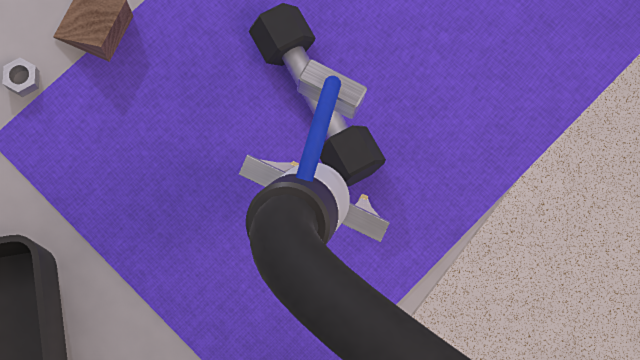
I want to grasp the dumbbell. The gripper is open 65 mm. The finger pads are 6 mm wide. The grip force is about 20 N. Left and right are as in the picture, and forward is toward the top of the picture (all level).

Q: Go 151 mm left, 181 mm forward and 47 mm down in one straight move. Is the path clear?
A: Yes.
